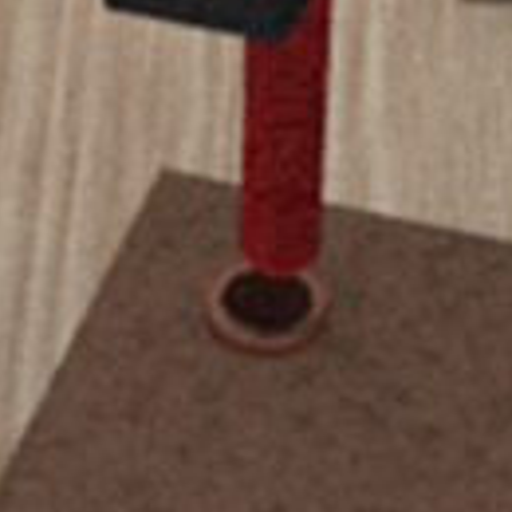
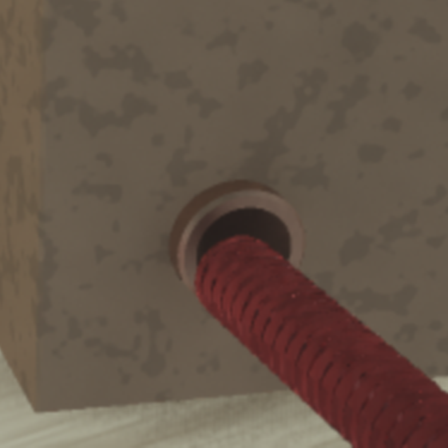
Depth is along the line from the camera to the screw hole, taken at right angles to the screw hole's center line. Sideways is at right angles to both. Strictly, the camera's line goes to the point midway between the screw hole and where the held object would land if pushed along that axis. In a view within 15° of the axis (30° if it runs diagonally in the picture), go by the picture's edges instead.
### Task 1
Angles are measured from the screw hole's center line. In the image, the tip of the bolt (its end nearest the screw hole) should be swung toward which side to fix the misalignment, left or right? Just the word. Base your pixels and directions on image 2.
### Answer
right
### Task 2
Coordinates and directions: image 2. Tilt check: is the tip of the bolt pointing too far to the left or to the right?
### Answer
left
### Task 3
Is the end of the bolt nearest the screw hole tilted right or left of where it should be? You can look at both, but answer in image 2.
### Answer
left
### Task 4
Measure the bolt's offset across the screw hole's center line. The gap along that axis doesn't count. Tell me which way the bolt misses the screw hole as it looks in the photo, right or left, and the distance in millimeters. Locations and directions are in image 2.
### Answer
Left, 2.0 millimeters
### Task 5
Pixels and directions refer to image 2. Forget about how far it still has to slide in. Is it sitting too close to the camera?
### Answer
Yes
